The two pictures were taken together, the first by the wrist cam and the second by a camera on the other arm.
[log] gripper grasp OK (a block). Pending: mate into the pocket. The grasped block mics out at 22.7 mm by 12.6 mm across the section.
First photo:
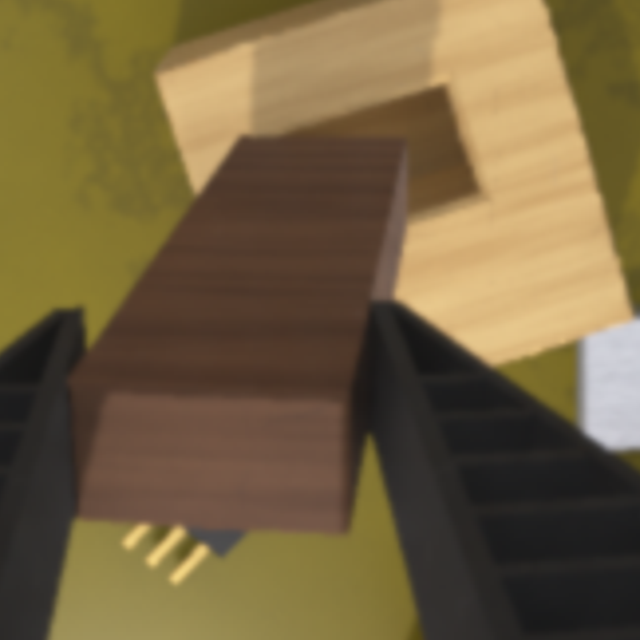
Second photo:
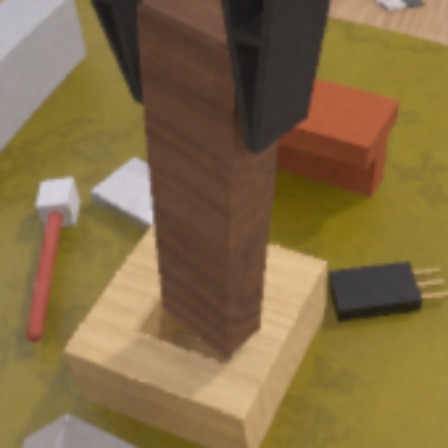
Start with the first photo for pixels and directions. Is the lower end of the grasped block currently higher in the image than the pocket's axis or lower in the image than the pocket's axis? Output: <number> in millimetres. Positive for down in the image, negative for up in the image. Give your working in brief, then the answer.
Tip at (323, 180), pocket at (373, 168)
Gap along the axis ≈ 5.9 mm
Pushed straight in, it lands at (323, 170)
Its miss has a component of 2.9 px down in the image
Scale that way ≈ 7.01 px/mm
Offset = 2.9 / 7.01 = 0.4 mm
So: +0.4
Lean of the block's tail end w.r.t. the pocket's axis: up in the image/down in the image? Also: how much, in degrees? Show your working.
Tip at (323, 180)
50 mm back along its center line: (274, 301)
If it were straight, that would be at (324, 287)
The difference has a component of 15.5 px down in the image
At about 9.19 px/mm, that's 15.5 / 9.19 = 1.7 mm
Its tail end leans asin(1.7 / 50) = 2° that way, so its tip points up in the image
So: 2° down
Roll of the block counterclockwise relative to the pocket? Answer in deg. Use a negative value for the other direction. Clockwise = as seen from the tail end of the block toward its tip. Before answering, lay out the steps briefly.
Across its tip, its midline runs from (245, 179) to (403, 181)
Matched to the pocket, that would run from (249, 201) to (399, 158)
So it's rolled about 17° clockwise
So: -17
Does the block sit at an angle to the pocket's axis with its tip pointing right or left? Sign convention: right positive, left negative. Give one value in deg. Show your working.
Tip at (323, 180)
50 mm back along its center line: (274, 301)
If it were straight, that would be at (324, 287)
The difference has a component of 49.9 px left
At about 9.64 px/mm, that's 49.9 / 9.64 = 5.2 mm
Its tail end leans asin(5.2 / 50) = 6° that way, so its tip points right
So: +6
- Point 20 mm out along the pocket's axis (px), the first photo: (378, 202)
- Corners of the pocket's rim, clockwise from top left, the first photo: (263, 141), (447, 83), (482, 195), (300, 251)
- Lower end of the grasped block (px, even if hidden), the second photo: (211, 320)
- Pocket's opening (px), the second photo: (194, 320)
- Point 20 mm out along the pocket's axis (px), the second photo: (184, 272)
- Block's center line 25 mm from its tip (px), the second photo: (210, 258)
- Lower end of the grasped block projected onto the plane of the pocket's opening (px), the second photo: (213, 333)
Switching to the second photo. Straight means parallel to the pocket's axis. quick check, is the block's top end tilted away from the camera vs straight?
no
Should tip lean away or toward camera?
toward
